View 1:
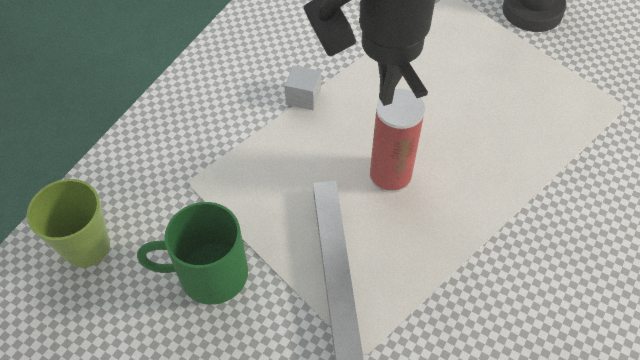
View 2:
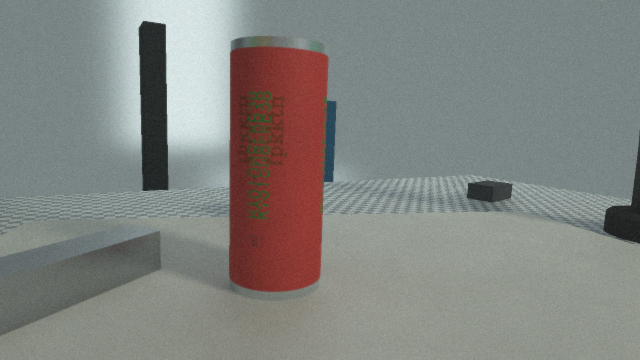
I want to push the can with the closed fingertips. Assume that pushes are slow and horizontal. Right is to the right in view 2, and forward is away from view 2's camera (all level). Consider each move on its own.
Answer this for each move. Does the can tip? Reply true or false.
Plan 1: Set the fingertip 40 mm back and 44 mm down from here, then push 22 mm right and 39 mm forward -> true
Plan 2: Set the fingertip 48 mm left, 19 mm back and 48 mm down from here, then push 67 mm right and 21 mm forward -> true
